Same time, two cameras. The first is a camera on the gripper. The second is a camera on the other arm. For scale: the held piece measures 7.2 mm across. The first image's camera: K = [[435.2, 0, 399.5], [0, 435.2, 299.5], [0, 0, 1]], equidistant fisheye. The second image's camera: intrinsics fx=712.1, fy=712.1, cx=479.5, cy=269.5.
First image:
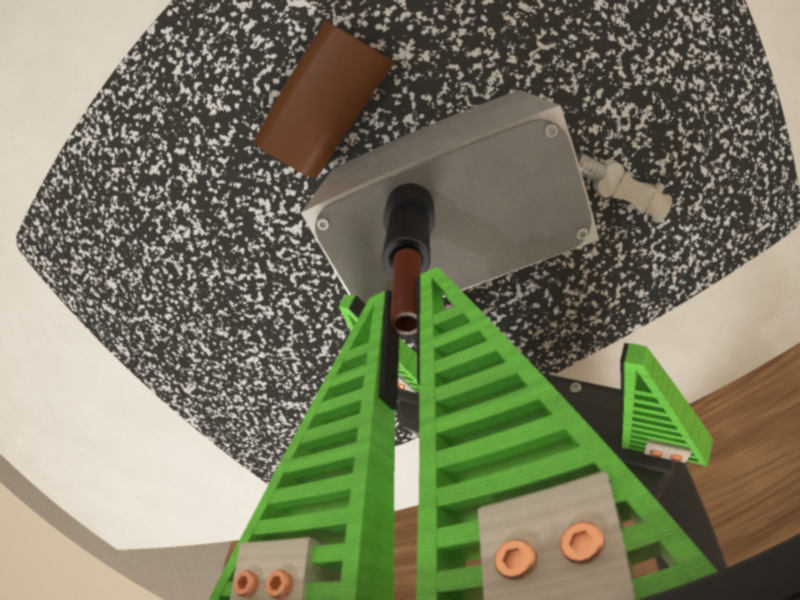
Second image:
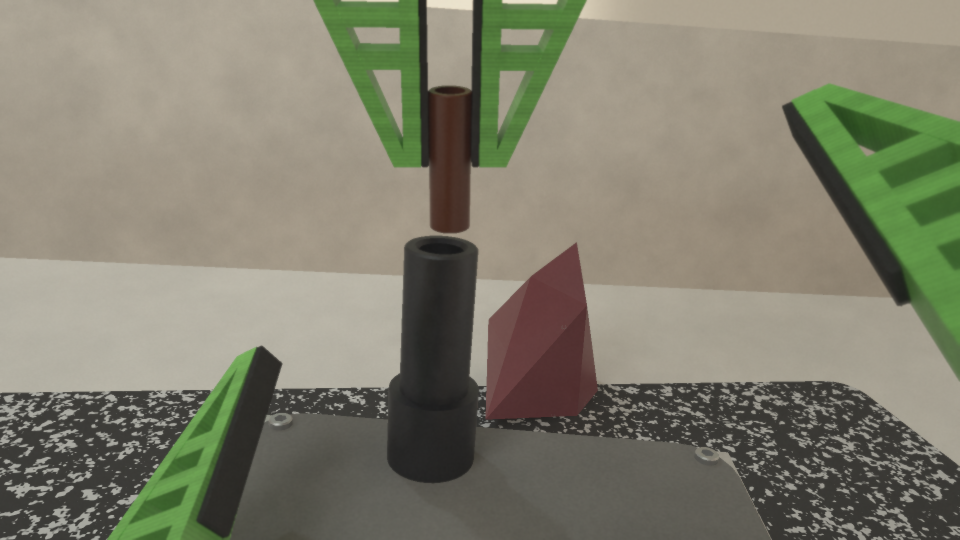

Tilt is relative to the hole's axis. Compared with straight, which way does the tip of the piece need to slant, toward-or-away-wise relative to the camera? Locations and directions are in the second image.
Toward the camera
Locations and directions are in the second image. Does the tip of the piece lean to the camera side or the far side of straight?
It leans to the far side, by 8.4°.
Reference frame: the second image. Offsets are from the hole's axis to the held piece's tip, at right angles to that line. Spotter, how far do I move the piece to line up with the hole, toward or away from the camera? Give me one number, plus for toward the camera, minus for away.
+1.4 mm
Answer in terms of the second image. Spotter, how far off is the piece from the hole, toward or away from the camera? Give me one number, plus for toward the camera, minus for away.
-1.4 mm
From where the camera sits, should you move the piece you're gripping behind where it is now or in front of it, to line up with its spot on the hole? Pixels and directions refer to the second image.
In front
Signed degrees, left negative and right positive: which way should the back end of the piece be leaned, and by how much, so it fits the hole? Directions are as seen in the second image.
+2.9°
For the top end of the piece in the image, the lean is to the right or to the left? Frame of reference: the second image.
left
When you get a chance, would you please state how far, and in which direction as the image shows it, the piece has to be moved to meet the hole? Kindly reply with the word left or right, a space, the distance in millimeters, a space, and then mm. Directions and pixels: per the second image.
left 1.3 mm
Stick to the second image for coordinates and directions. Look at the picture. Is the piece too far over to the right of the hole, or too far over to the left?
right
